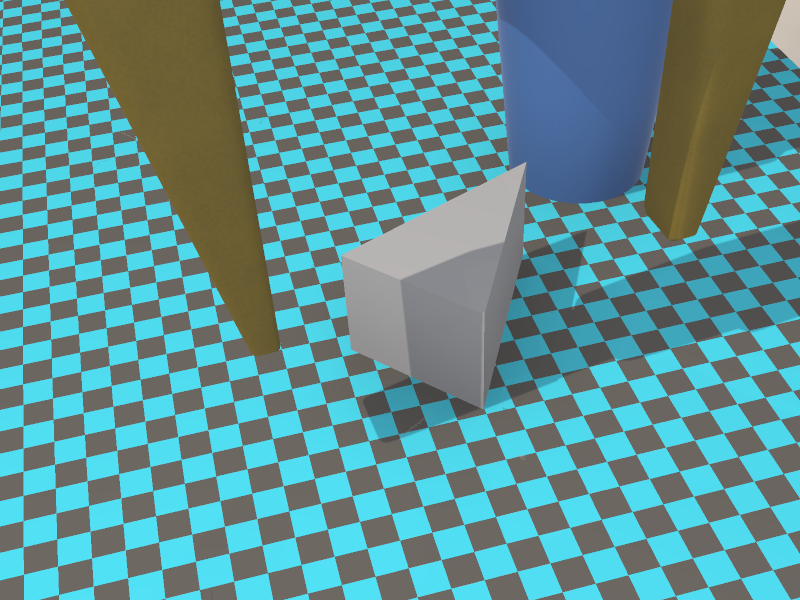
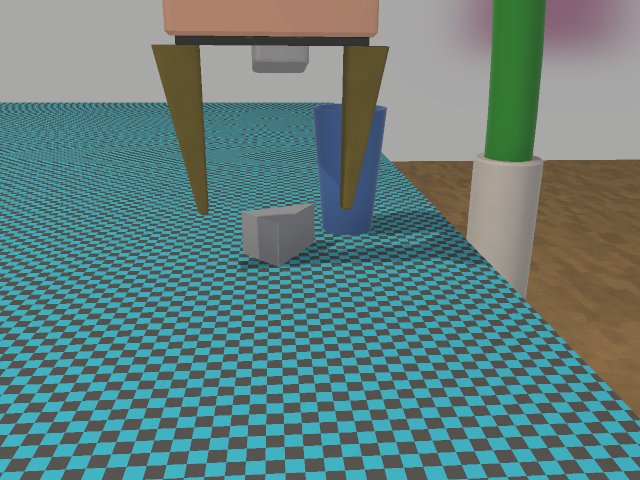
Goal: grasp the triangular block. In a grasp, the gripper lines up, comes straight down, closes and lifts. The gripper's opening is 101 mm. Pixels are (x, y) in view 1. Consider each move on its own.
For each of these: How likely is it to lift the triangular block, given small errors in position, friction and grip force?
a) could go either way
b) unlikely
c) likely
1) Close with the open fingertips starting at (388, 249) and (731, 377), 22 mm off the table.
c
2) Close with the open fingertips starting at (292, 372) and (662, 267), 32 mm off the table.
a
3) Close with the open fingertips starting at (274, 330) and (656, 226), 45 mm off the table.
b
